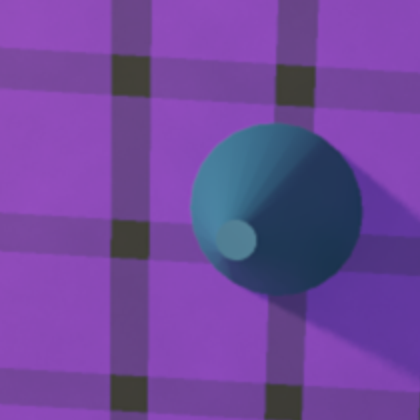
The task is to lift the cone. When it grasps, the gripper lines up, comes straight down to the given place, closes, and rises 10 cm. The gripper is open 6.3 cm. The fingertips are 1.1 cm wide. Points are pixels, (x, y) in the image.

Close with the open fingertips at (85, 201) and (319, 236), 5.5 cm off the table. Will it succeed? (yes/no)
yes
